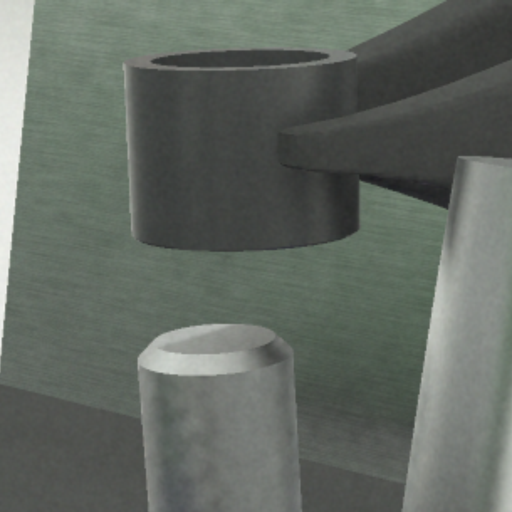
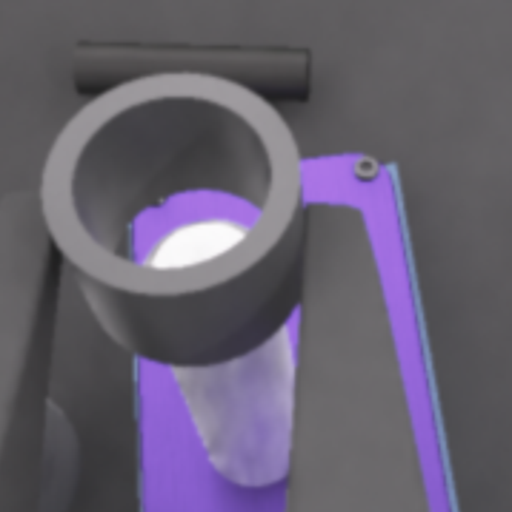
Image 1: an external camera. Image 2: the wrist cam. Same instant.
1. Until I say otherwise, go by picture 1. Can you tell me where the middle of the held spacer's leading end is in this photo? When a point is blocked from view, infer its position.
(246,231)
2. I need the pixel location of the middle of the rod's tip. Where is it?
(214,338)
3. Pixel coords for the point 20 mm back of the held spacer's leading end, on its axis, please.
(240,64)
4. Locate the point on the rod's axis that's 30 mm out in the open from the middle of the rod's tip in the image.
(197,90)
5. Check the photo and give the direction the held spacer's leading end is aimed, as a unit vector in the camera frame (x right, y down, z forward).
[0.03, 0.96, 0.28]
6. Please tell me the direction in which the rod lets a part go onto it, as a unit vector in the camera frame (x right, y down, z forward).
[0.05, 0.95, 0.31]
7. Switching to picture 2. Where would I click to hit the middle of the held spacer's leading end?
(197,264)
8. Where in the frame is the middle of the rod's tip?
(205,270)
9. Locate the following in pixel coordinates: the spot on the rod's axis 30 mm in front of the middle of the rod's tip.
(167,143)
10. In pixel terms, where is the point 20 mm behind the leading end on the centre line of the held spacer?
(172,181)
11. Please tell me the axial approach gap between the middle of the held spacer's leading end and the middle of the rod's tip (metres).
0.0121 m
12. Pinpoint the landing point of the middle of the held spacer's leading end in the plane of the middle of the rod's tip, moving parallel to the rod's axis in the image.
(211,308)
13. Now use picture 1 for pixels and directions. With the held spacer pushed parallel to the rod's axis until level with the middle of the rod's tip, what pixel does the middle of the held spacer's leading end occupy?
(252,329)
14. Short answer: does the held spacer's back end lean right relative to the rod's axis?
yes
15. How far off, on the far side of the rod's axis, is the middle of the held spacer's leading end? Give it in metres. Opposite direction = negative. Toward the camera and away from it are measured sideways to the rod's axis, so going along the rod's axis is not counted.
0.0036
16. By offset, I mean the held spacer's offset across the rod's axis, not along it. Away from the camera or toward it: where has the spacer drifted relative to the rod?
Away from it
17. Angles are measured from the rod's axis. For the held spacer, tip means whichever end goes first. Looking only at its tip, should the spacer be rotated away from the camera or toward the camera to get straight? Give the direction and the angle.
Away from the camera, 2.0°
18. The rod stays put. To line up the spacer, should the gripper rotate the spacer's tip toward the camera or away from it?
Rotate the tip 2.0° away from the camera.
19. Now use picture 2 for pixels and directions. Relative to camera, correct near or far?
Far
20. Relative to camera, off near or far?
Near
